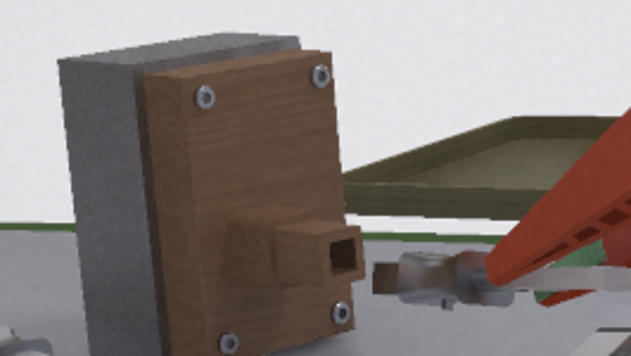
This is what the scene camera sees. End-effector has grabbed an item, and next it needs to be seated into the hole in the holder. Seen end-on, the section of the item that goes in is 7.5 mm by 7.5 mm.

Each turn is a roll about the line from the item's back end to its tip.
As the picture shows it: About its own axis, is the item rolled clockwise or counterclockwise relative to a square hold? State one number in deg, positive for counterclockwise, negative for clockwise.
13
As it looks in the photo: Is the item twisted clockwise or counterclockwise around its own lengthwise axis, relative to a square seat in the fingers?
Counterclockwise
